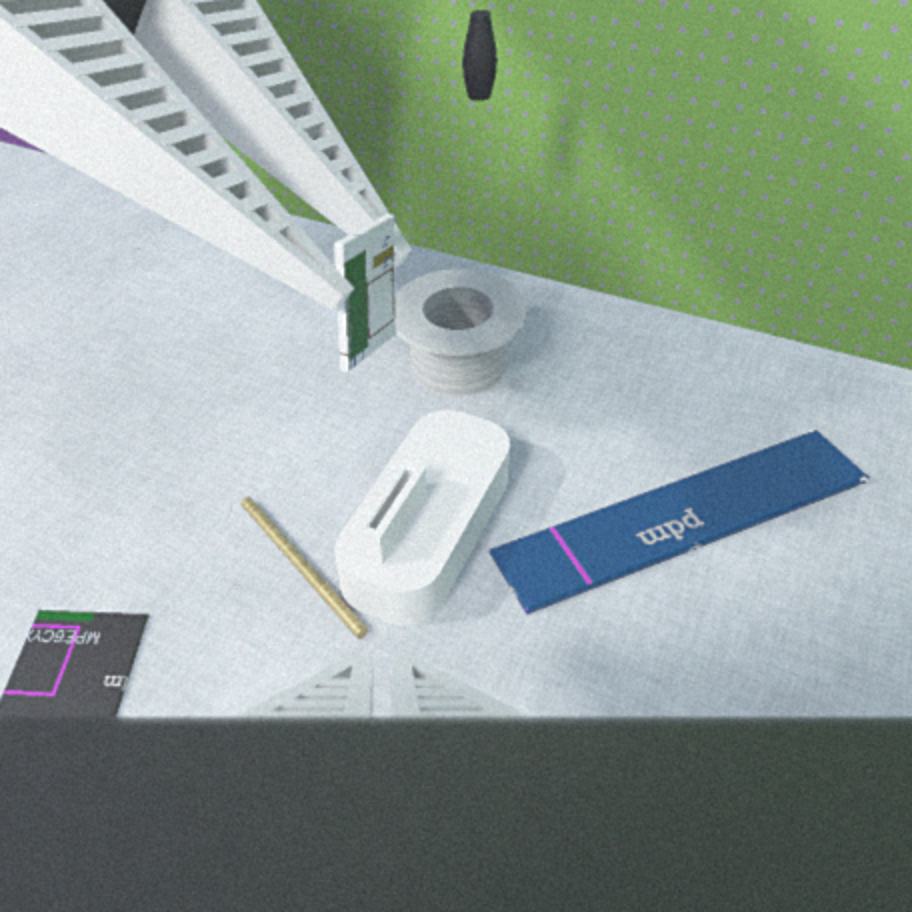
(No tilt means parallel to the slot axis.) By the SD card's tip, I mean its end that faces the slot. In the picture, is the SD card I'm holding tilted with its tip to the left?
Yes
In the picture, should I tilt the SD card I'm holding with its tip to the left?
No
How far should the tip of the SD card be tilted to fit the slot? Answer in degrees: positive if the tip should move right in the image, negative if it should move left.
+3.3°
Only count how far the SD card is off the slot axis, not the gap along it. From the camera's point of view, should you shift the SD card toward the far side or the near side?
The near side
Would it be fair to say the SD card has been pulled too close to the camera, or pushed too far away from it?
pushed
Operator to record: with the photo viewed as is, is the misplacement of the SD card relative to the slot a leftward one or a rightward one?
Leftward
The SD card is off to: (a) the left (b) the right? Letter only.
a
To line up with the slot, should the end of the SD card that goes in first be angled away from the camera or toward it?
away
